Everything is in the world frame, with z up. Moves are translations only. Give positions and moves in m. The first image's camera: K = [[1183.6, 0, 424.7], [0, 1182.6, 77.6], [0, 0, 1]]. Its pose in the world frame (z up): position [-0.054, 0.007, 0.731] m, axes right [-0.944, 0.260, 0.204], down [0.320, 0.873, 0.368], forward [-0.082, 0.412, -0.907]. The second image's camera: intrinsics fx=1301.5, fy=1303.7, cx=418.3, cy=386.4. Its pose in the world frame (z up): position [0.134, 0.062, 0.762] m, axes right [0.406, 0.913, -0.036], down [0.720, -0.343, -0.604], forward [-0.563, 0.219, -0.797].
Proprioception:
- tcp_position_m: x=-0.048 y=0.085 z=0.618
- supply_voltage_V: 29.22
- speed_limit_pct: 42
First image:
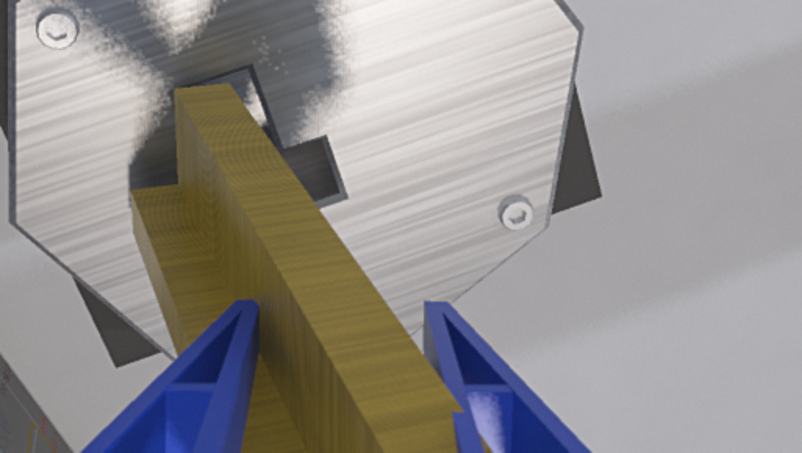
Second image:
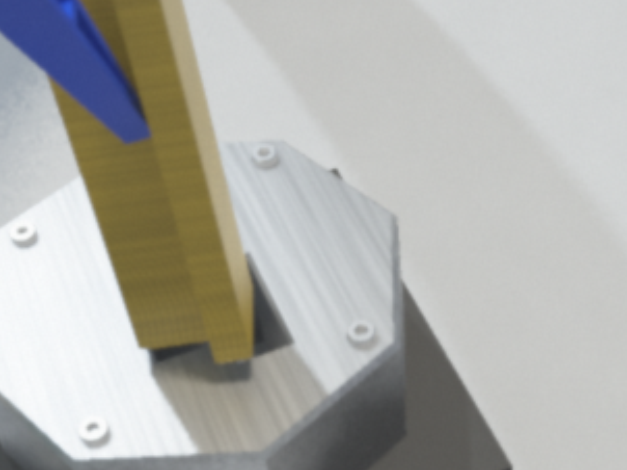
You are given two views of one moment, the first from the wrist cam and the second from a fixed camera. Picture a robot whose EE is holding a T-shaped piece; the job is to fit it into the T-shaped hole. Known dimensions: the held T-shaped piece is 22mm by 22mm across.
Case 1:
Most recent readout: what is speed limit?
42%

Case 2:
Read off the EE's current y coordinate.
0.085

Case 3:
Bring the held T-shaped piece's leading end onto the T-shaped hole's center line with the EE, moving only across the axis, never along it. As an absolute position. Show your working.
Now at x=-0.048 y=0.085 z=0.618
Move by x=-0.005 y=0.003 z=0.000
x: -0.048 - 0.005 = -0.053
y: 0.085 + 0.003 = 0.088
z: 0.618 + 0.000 = 0.618
Final answer: x=-0.053 y=0.088 z=0.618
